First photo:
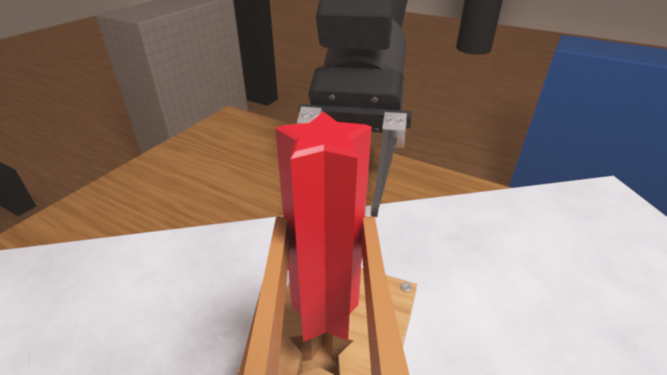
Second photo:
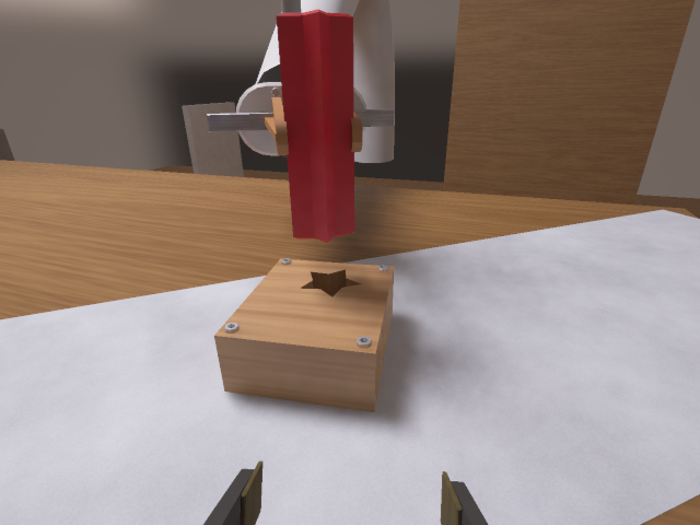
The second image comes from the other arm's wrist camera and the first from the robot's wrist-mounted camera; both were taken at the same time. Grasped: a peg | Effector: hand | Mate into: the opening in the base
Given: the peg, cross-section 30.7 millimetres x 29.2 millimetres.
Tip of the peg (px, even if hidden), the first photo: (325, 316)
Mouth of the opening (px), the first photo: (320, 348)
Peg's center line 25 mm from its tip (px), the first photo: (325, 279)
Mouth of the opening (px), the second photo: (329, 281)
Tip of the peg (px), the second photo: (323, 233)
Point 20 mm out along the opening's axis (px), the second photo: (328, 247)
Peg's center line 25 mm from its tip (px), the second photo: (321, 184)
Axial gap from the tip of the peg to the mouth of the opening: 2.73 cm
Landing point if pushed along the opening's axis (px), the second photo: (325, 281)
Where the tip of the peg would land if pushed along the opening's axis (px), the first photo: (325, 349)

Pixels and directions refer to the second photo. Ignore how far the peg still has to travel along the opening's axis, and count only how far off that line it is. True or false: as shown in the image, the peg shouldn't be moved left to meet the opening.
True

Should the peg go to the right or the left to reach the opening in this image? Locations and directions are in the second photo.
The right

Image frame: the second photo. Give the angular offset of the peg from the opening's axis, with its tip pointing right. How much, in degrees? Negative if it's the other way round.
0.0

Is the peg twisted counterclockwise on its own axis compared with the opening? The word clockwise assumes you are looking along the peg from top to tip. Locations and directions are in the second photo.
Yes

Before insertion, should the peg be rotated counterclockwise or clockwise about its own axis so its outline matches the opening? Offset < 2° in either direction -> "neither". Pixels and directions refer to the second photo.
Clockwise

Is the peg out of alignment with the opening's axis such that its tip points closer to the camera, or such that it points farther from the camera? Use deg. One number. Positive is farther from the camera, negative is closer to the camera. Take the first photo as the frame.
0.0

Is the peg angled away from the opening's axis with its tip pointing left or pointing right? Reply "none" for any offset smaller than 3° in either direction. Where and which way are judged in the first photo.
none

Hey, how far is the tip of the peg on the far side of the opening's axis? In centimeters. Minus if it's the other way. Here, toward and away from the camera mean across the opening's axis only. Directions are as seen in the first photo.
-0.07

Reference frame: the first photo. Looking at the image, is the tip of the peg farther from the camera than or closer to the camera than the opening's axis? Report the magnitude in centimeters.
0.07 cm closer
